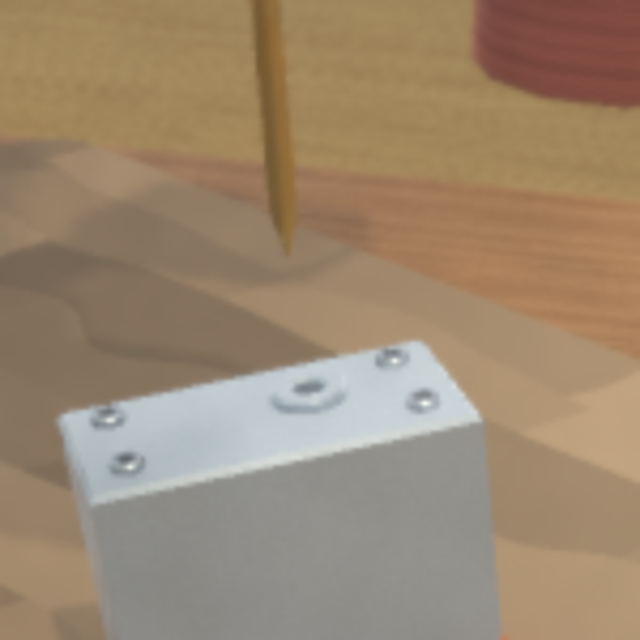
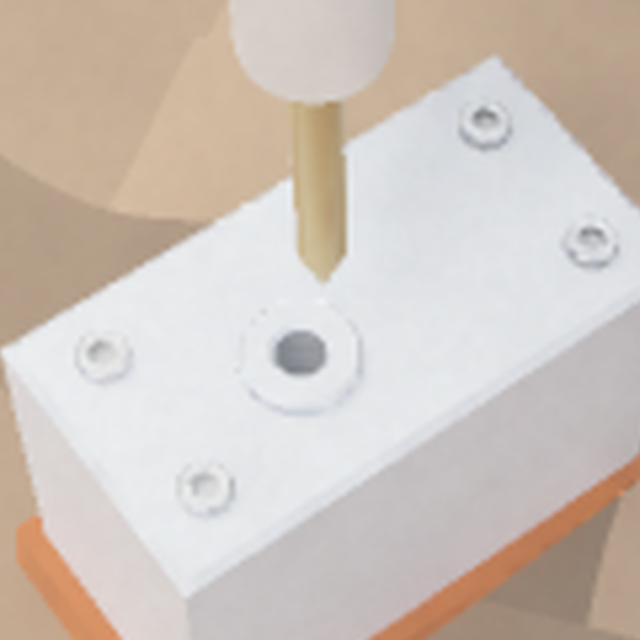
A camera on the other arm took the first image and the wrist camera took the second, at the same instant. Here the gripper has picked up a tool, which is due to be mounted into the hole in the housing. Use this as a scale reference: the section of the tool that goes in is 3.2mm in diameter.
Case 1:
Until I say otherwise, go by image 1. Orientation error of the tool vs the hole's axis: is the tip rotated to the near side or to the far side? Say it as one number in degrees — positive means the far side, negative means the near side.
-3.5
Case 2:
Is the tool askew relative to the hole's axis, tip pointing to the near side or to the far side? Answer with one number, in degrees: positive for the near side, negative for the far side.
3.5
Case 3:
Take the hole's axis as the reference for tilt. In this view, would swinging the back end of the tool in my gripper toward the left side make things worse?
No
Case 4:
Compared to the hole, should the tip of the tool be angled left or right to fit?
Right.
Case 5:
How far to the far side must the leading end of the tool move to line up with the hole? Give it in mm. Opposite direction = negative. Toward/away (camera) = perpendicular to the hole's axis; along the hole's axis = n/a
-3.2
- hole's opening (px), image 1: (307, 385)
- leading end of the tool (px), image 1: (287, 255)
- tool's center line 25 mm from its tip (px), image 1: (267, 24)
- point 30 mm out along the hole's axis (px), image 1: (271, 129)
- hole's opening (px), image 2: (300, 350)
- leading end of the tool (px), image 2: (323, 281)
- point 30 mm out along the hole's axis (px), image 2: (299, 113)
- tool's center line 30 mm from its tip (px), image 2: (313, 39)
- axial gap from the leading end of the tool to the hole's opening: 14.7 mm
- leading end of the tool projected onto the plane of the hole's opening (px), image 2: (321, 385)
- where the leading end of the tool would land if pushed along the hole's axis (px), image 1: (304, 374)
